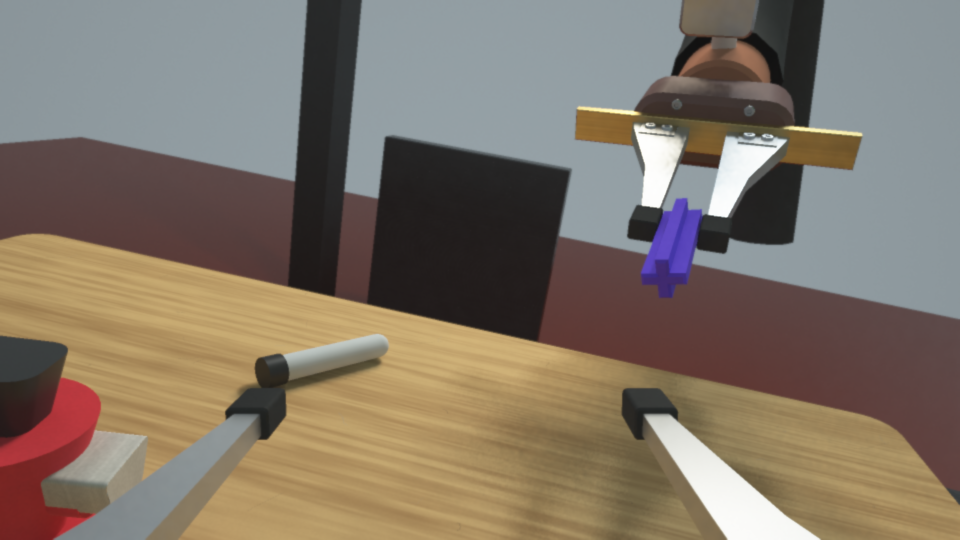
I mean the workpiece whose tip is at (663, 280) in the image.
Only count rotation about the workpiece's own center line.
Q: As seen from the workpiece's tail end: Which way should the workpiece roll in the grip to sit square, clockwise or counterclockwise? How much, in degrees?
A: 12 degrees counterclockwise

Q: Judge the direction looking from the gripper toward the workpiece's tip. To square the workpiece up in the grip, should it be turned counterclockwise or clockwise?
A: counterclockwise

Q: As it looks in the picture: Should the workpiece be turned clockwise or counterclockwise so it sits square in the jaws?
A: clockwise

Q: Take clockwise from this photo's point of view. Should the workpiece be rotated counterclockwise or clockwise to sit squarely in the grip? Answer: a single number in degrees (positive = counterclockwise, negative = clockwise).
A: -12
